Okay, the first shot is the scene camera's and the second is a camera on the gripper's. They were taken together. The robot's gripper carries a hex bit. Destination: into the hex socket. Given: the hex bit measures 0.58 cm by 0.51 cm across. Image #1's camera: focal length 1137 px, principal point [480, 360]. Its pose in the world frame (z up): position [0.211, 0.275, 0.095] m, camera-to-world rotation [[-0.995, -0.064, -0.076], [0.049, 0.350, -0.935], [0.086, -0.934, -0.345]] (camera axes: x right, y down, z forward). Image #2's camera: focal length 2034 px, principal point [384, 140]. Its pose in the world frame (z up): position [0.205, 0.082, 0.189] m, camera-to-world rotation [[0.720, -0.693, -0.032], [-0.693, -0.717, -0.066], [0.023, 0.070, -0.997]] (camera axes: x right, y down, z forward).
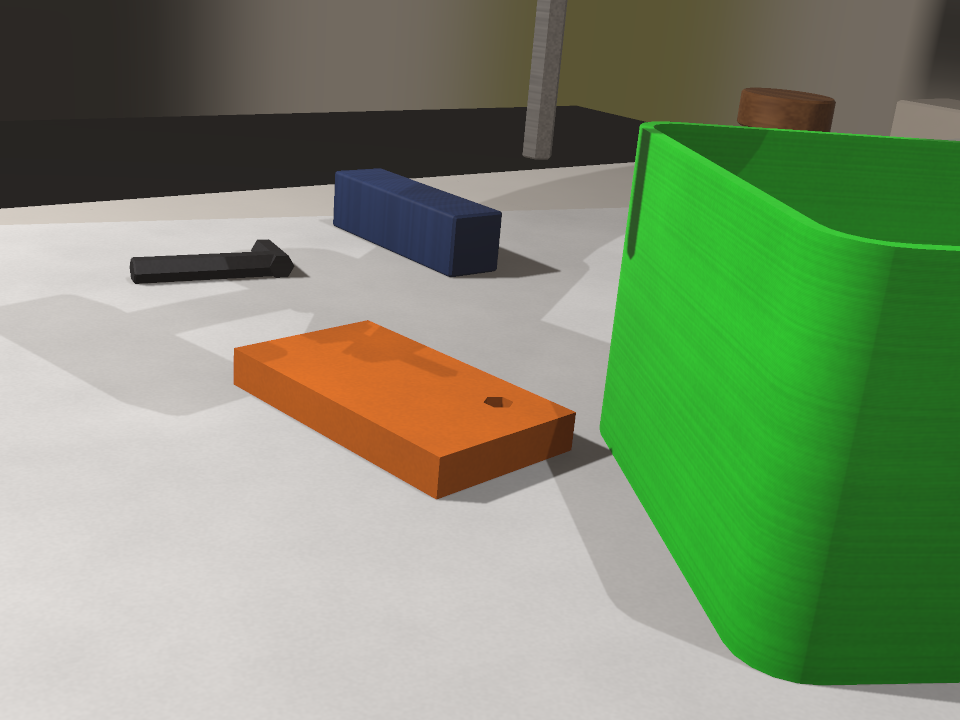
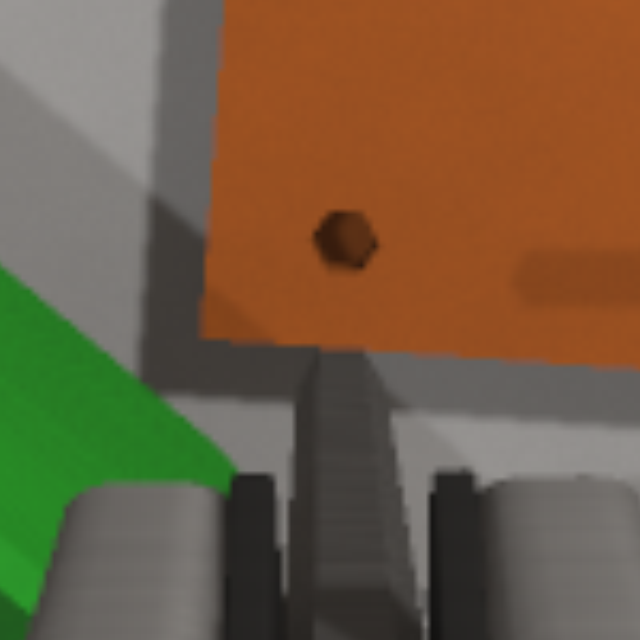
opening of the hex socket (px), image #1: [498, 402]
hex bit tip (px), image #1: [536, 157]
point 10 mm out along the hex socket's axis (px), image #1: [503, 355]
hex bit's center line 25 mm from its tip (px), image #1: [550, 18]
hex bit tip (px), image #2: [341, 386]
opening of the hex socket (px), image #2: [344, 241]
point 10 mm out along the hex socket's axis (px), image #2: [345, 255]
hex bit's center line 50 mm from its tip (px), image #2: [352, 622]
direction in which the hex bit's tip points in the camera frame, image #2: [-0.03, -0.07, 1.00]
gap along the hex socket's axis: 49 mm
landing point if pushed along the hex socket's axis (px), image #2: [340, 282]
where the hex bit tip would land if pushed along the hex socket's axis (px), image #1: [511, 398]
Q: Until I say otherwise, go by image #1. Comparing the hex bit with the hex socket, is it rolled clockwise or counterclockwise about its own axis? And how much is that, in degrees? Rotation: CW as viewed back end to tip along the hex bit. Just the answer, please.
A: counterclockwise, 5 degrees
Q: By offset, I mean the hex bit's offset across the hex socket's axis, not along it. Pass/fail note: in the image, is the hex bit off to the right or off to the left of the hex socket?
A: Off to the right
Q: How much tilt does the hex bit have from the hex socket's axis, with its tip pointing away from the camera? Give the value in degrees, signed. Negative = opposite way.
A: 0
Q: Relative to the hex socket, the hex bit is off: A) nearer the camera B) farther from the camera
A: B
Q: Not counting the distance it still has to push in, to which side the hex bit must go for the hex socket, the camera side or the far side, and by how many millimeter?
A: To the camera side, 3 mm.
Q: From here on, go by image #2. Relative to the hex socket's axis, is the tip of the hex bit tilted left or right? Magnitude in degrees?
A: 0 degrees
